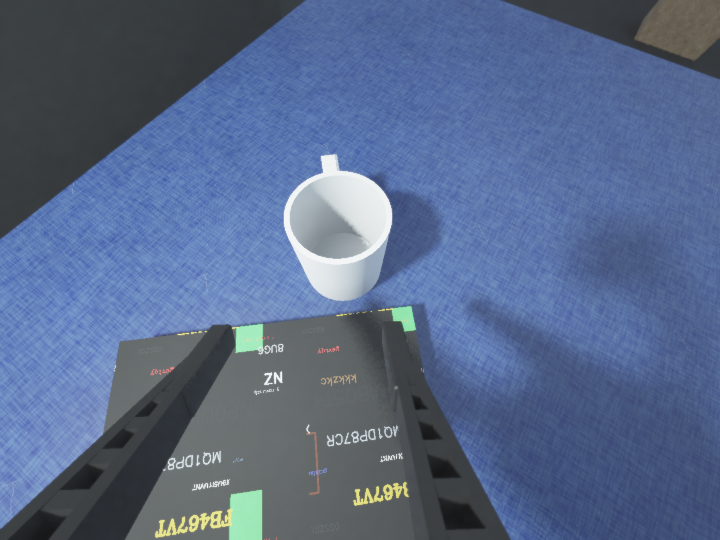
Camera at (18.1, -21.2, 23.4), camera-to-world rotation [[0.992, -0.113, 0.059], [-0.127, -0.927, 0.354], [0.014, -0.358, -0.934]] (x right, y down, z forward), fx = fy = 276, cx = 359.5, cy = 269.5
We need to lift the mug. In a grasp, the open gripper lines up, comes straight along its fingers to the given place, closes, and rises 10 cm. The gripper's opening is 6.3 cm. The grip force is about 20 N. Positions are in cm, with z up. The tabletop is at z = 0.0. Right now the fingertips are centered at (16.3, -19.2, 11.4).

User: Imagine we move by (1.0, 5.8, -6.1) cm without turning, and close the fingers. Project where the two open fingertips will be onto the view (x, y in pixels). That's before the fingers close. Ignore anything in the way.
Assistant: (286, 261) and (375, 260)

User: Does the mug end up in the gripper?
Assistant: No
